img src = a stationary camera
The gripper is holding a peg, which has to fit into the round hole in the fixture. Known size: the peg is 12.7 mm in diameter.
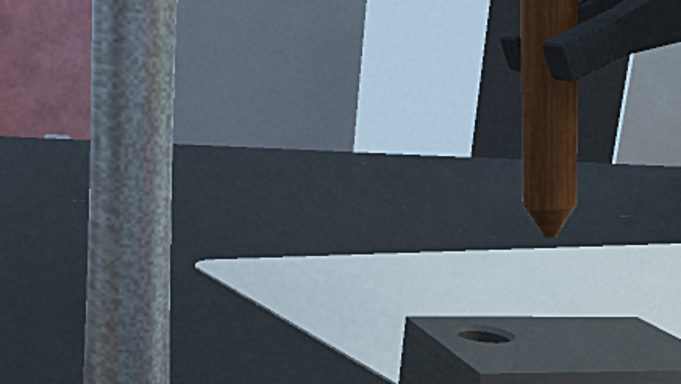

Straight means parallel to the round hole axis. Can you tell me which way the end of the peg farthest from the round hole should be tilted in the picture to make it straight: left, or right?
Right
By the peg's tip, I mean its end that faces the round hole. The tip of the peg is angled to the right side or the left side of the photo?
It is angled to the right side.
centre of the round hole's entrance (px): (483, 333)
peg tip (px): (550, 236)
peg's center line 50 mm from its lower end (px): (548, 13)
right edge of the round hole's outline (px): (510, 337)
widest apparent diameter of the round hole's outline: 54 px
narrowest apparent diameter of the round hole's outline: 14 px
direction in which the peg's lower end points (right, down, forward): [0.07, 0.92, 0.39]
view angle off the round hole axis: 75.1°
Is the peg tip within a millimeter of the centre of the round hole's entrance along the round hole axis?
no
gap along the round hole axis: 25.2 mm
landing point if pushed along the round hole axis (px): (534, 337)
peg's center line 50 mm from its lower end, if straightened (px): (583, 13)
